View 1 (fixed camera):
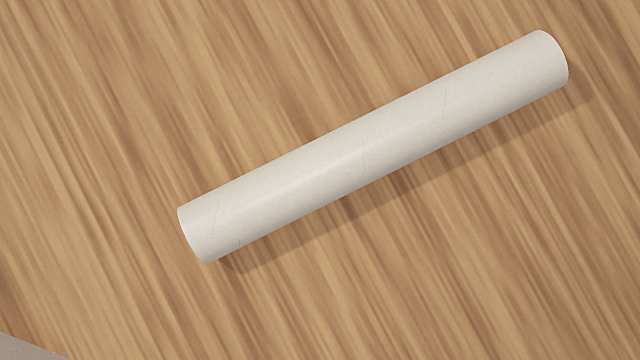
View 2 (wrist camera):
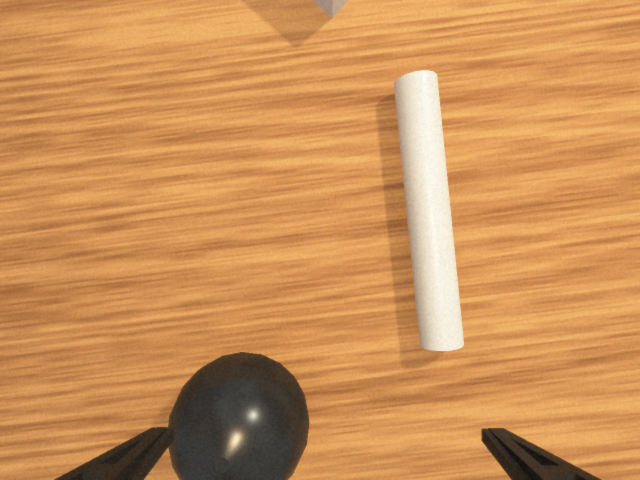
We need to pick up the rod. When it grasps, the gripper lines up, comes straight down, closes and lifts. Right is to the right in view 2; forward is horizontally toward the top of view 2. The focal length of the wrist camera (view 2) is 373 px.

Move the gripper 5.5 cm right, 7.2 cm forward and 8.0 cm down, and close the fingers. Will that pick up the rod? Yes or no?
No
